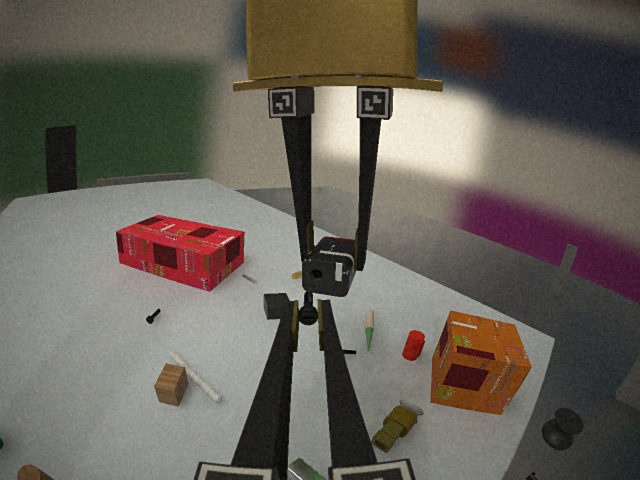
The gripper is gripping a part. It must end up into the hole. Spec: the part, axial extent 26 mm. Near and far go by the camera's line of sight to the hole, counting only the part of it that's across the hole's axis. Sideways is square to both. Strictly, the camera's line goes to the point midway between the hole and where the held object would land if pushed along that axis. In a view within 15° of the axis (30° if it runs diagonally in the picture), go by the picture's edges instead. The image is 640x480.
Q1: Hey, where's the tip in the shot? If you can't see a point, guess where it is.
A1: (308, 294)
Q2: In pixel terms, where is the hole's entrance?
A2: (316, 274)
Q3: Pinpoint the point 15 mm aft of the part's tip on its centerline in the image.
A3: (308, 307)
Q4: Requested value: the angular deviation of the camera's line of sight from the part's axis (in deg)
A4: 25.7
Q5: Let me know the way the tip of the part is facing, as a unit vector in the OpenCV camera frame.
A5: [-0.04, -0.28, 0.96]
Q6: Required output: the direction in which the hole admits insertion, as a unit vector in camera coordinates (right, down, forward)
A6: [0.26, -0.35, 0.90]
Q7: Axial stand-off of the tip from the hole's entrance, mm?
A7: 24.0 mm
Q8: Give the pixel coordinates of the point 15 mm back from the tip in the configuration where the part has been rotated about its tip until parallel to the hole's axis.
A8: (299, 308)
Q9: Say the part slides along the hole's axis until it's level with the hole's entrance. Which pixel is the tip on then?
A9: (320, 275)
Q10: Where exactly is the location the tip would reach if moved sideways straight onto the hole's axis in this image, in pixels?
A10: (304, 293)
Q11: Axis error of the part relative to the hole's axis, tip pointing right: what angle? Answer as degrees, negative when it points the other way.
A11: -12.7
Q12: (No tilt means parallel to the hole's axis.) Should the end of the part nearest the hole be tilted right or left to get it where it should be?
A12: right
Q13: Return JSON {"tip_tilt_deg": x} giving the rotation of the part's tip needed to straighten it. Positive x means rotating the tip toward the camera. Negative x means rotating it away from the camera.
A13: {"tip_tilt_deg": 12.7}
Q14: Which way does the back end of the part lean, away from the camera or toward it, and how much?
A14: Toward the camera, 12.7 degrees.
